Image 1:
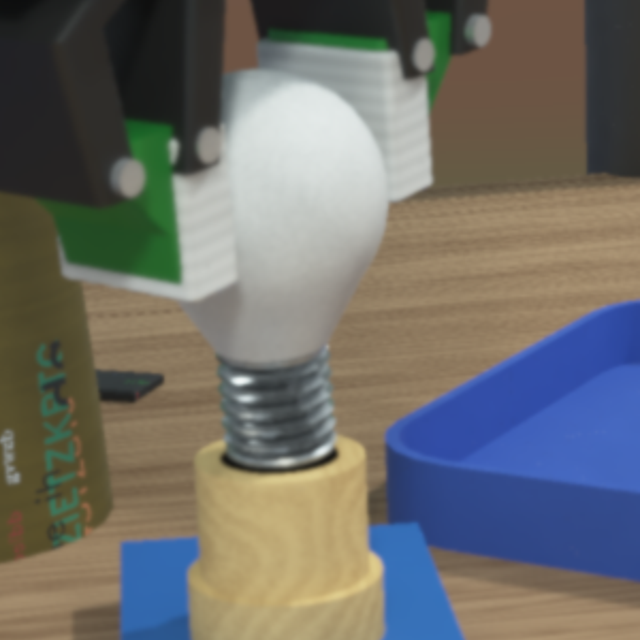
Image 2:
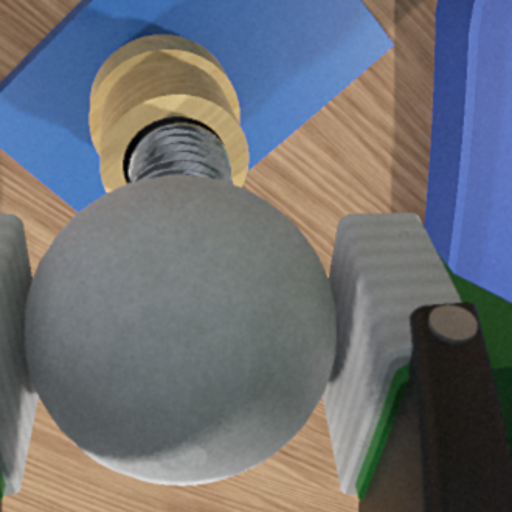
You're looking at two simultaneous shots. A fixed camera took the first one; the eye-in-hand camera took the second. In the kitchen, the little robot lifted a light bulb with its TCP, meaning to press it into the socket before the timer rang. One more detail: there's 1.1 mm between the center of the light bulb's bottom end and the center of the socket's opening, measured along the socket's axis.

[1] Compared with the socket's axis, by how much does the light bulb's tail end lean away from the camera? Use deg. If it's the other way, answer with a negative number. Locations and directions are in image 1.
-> -6.5

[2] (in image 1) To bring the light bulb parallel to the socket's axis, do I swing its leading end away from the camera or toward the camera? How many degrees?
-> toward, 6.5 deg

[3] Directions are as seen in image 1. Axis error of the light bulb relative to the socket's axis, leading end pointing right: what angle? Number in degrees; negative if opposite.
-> +2.2

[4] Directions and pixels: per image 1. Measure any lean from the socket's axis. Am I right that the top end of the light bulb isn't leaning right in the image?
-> Yes

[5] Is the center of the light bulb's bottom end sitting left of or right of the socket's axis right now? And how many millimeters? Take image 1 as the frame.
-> 0 mm

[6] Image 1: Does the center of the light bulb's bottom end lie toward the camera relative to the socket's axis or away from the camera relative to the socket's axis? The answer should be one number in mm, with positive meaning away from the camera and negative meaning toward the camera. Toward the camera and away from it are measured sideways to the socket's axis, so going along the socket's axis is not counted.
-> +1

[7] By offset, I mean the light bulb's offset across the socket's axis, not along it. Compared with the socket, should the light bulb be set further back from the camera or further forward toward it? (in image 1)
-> Further forward
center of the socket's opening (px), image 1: (279, 455)
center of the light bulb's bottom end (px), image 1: (280, 447)
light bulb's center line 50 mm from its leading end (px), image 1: (252, 120)
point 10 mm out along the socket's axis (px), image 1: (276, 390)
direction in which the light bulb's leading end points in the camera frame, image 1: [0.09, 0.92, 0.38]
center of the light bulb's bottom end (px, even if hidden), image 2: (180, 165)
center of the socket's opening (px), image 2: (175, 164)
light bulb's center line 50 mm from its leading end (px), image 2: (180, 406)
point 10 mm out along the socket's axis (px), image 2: (182, 194)
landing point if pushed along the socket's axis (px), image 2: (179, 162)
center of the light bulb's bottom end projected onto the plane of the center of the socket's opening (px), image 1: (281, 454)

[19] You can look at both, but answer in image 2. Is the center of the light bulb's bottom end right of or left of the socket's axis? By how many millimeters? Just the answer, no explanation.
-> right, 1 mm

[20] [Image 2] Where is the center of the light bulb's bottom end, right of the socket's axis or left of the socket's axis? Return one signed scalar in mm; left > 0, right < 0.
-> -1

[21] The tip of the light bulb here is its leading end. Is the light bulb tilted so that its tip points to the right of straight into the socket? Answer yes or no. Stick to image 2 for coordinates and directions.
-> yes

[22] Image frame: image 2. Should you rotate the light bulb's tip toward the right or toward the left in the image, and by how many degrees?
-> Toward the left, 6.8°

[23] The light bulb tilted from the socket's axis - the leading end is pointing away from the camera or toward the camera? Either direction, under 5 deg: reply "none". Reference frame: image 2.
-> none
